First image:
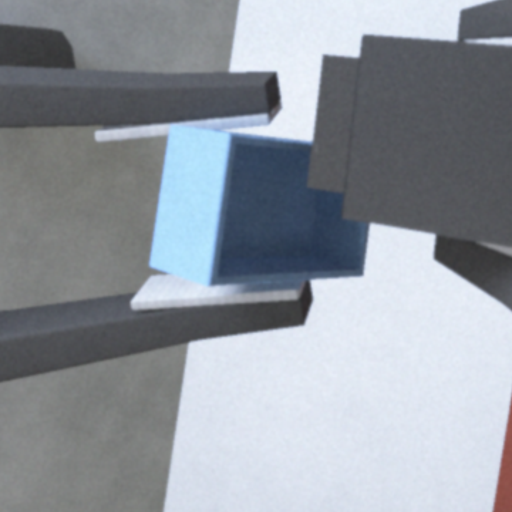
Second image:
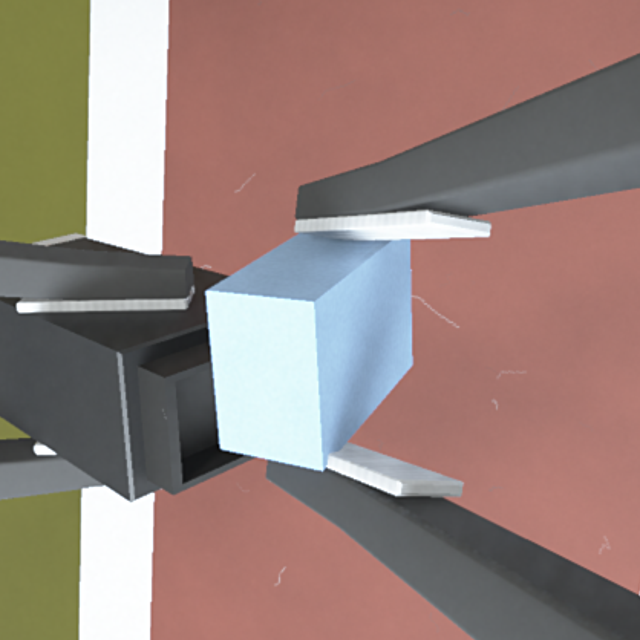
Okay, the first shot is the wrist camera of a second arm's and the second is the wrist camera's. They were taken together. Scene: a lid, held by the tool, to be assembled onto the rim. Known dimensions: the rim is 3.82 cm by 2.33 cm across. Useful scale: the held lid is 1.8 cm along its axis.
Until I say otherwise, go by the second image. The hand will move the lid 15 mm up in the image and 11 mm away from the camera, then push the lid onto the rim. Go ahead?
No. That move goes the wrong way. Swing the lid's rear end 10.5° down in the image and 16.4° toward the camera, pivoting on its leading end. Twist it 2.4° clockwise, as seen from its rear end. Shift the lid 15 mm down in the image and 11 mm away from the camera. Then push it straight on.
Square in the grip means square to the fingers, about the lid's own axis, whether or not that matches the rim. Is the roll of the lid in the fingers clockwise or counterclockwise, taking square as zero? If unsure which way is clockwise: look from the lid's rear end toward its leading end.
Counterclockwise
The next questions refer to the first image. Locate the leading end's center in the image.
(303, 211)
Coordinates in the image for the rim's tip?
(356, 122)
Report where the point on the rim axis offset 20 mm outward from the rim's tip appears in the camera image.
(267, 111)
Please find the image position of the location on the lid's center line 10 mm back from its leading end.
(269, 204)
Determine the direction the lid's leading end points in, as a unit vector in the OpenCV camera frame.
[0.74, 0.05, -0.67]
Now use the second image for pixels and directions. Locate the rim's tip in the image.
(247, 405)
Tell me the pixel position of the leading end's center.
(272, 325)
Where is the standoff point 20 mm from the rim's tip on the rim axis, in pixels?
(324, 439)
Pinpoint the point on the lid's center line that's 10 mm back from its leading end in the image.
(324, 332)
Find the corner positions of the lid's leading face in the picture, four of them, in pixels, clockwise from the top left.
(204, 290), (316, 221), (323, 352), (219, 448)
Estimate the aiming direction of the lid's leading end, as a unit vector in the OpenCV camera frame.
[-0.84, -0.08, 0.53]
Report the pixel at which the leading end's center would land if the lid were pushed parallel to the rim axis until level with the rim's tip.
(239, 315)
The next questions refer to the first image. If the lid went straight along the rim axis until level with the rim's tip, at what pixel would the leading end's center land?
(343, 218)
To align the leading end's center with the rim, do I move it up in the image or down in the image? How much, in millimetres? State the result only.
Up, 19 mm
